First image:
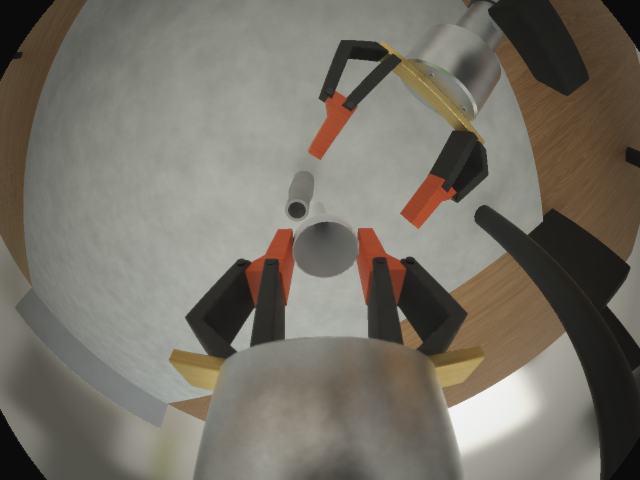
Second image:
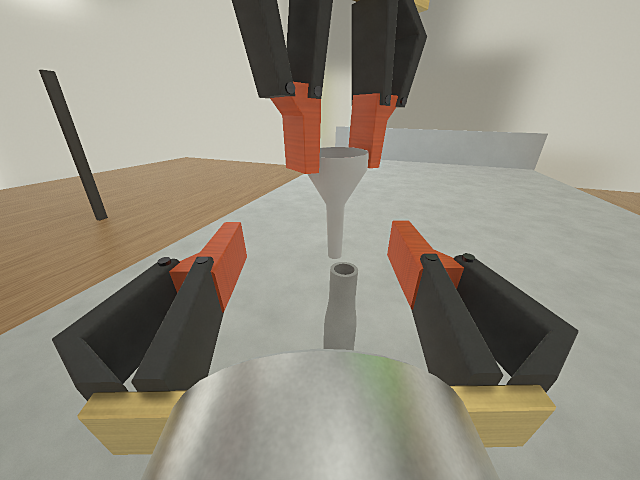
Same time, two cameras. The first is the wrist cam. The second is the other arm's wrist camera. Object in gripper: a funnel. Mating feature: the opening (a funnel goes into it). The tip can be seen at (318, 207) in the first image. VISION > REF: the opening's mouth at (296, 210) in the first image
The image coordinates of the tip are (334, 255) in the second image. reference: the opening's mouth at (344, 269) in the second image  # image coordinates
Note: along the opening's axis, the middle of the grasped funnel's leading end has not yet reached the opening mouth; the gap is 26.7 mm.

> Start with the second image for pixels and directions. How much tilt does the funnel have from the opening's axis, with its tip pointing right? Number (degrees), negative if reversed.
2
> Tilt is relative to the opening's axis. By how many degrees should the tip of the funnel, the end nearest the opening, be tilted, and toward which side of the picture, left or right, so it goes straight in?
2° to the left
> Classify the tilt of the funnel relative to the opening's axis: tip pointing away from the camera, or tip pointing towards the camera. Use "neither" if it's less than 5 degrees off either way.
neither
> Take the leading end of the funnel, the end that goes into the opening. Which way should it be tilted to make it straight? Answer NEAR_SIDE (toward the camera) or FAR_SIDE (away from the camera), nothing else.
NEAR_SIDE
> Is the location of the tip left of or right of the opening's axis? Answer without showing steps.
left
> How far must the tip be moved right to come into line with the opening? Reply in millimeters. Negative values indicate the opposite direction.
8.4
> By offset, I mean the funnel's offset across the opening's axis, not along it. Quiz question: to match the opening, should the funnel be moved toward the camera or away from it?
Away from it
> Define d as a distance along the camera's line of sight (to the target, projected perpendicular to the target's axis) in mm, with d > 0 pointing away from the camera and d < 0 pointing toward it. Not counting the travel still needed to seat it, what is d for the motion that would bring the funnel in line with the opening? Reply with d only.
24.2
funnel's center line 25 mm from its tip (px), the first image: (320, 218)
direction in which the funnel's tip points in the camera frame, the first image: [-0.10, -0.49, 0.87]
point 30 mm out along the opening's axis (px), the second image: (346, 238)
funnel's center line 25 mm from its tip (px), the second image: (335, 225)
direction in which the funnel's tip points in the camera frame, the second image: [0.02, 0.88, 0.48]
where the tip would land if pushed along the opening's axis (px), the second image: (333, 284)
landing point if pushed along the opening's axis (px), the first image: (318, 197)
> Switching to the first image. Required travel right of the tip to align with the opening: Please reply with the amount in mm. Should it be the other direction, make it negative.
-20.0
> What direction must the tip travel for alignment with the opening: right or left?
left
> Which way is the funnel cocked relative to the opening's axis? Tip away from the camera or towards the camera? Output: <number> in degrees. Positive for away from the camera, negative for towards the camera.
1
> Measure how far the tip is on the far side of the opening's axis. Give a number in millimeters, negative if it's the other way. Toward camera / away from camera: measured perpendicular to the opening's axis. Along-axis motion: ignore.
-15.9
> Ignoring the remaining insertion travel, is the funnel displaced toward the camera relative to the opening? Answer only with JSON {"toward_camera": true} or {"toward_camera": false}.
{"toward_camera": true}
